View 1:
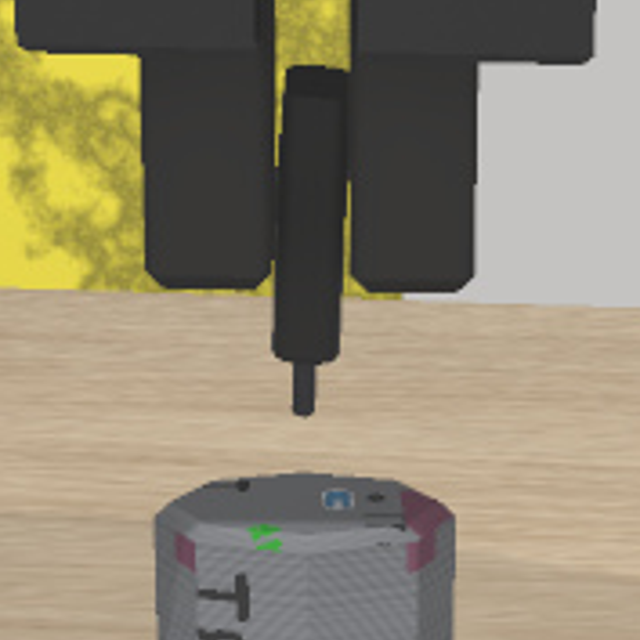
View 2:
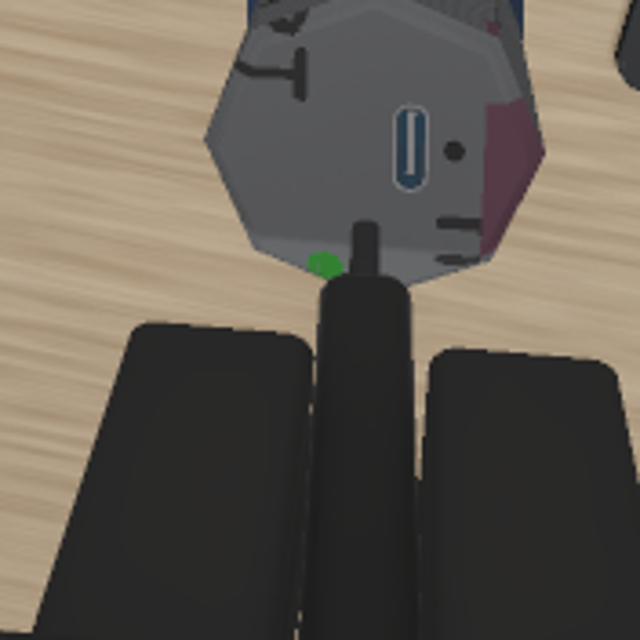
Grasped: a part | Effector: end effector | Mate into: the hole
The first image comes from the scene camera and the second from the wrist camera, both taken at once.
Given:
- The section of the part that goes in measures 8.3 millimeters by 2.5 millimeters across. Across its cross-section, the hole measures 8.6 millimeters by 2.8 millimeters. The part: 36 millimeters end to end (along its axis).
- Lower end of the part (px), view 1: (303, 402)
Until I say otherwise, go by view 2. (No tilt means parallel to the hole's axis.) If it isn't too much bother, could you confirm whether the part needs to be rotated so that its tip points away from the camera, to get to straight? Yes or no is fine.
Yes
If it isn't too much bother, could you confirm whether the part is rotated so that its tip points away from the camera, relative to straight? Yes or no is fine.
No
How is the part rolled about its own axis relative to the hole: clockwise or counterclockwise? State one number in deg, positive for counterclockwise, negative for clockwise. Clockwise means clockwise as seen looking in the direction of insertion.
-2
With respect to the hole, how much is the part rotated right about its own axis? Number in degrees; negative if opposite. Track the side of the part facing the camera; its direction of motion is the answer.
2
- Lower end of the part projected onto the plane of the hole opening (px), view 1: (304, 506)
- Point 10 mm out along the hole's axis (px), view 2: (409, 208)
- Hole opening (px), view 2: (410, 148)
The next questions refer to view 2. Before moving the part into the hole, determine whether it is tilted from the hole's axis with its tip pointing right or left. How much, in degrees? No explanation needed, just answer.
Left, 3°
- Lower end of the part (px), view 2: (364, 252)
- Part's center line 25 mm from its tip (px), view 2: (359, 563)
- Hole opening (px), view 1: (338, 499)
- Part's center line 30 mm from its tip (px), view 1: (314, 139)
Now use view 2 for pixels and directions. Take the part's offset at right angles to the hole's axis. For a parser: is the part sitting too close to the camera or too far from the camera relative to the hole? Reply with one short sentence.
It is too far from the camera.
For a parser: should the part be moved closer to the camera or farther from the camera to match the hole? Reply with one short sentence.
It should be moved closer to the camera.
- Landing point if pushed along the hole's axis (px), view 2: (371, 176)
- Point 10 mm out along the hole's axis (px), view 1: (337, 412)
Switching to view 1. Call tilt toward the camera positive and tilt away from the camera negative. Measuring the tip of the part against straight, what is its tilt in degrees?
-13°
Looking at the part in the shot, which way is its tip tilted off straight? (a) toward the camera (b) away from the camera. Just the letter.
b
